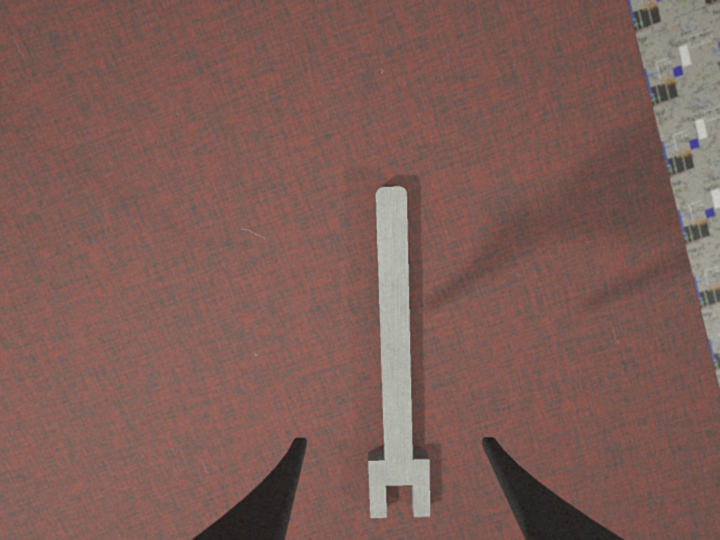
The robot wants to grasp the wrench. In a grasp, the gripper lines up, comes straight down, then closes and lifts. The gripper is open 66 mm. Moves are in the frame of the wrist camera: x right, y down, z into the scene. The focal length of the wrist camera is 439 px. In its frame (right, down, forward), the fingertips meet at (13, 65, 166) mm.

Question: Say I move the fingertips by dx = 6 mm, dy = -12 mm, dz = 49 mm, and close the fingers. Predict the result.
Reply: The fingers miss it, and close on air.

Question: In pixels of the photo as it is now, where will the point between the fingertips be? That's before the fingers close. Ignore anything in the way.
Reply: (398, 378)

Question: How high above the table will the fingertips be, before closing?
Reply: 13 mm

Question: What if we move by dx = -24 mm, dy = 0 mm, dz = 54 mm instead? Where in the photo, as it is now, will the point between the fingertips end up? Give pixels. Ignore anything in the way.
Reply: (337, 400)

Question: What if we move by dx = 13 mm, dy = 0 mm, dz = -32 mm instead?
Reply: (444, 483)
